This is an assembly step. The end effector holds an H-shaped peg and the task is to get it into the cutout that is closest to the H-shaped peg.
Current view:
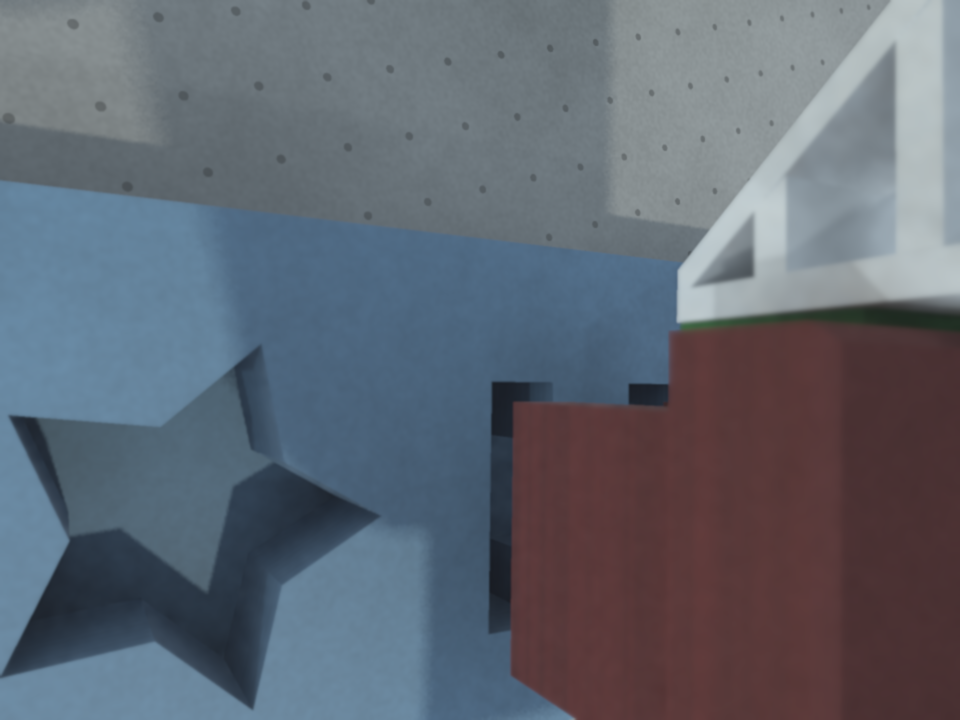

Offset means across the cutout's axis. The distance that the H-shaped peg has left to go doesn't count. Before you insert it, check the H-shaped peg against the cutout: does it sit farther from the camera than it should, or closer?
Closer
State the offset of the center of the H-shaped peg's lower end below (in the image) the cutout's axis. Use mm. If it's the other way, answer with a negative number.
2.1
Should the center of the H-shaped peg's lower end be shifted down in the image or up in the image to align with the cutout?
Up
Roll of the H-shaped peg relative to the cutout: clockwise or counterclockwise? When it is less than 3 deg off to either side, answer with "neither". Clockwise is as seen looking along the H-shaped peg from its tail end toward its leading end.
neither
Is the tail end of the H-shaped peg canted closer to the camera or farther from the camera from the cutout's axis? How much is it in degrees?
0 deg
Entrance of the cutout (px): (591,499)
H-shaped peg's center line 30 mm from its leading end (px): (907,605)
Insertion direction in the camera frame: [-0.48, 0.02, 0.87]
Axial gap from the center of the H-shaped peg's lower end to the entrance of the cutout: 8.7 mm
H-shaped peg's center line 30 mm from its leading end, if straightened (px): (907,605)
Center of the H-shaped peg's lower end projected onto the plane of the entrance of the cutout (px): (568,513)
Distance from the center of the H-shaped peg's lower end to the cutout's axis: 3.4 mm
